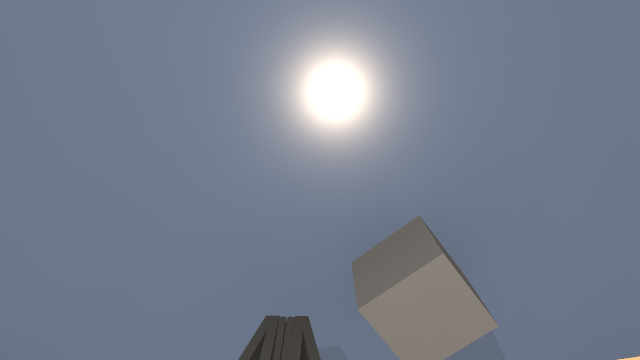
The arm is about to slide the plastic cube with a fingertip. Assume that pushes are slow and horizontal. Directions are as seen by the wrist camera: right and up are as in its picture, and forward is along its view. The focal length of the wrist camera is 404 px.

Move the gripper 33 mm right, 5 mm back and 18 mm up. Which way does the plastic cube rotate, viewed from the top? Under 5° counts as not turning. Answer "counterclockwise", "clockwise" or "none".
clockwise

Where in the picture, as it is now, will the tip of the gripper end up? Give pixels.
[405, 275]

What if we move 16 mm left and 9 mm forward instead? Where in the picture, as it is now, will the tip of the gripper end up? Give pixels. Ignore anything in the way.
[237, 323]
